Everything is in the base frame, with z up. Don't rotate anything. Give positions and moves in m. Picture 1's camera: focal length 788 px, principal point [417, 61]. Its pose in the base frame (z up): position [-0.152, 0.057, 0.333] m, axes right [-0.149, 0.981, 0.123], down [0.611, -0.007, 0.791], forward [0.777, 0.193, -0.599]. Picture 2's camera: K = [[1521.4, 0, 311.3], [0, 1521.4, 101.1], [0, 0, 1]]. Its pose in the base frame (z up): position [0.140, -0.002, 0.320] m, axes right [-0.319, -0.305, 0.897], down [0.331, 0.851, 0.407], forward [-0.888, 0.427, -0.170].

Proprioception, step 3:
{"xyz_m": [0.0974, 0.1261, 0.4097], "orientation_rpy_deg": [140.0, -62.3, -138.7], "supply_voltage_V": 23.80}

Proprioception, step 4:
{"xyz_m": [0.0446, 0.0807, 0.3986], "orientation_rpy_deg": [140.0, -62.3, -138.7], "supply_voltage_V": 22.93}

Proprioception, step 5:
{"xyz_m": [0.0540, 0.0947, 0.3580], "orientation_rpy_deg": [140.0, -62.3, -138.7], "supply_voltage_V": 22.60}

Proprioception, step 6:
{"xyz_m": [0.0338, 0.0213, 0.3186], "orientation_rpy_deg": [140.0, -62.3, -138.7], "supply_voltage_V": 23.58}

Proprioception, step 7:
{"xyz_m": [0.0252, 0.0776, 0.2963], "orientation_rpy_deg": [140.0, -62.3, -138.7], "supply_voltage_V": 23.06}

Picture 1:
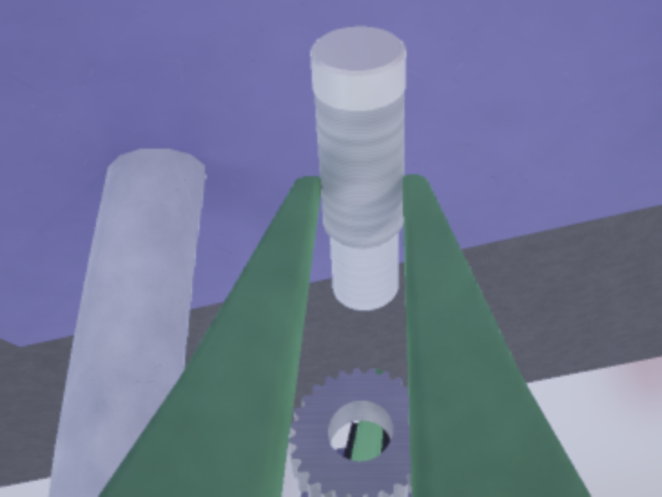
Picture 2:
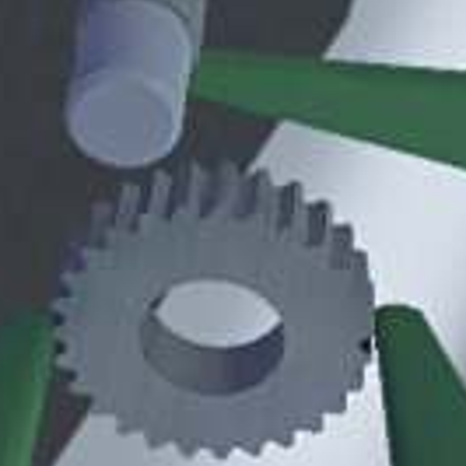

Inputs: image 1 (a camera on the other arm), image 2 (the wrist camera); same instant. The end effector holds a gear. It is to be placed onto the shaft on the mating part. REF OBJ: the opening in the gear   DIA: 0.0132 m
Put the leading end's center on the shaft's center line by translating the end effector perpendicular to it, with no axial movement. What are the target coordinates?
[0.0291, 0.0806, 0.2857]
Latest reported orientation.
[140.0, -62.3, -138.7]
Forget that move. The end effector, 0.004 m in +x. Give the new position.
[0.0292, 0.0776, 0.2963]
